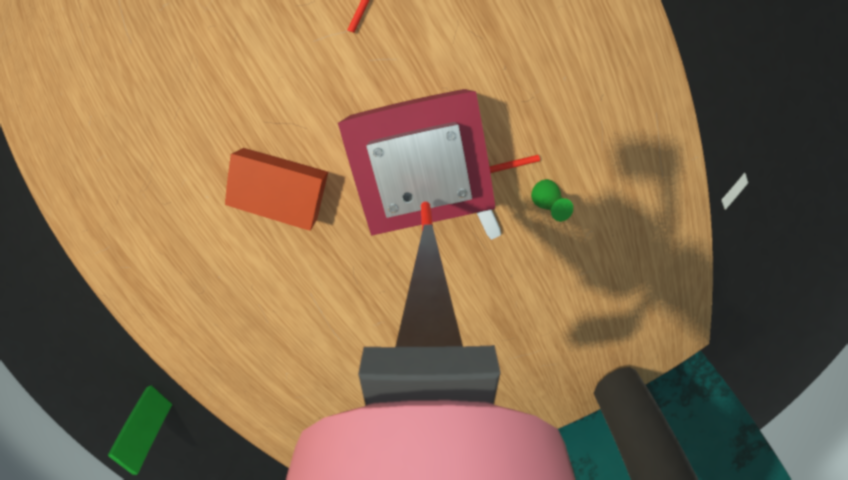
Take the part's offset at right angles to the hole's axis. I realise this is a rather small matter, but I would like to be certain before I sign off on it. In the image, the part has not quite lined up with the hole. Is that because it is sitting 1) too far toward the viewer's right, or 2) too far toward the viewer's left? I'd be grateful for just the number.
1
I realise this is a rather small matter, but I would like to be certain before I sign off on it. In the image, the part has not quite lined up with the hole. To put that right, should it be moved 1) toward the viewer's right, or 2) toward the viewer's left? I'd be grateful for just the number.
2
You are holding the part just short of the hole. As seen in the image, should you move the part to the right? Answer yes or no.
No
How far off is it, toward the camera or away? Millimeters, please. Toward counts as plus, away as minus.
-2 mm
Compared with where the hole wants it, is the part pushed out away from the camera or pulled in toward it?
Pushed out
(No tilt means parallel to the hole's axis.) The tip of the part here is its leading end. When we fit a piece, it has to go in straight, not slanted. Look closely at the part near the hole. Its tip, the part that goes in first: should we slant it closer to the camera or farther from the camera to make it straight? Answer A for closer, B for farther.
B
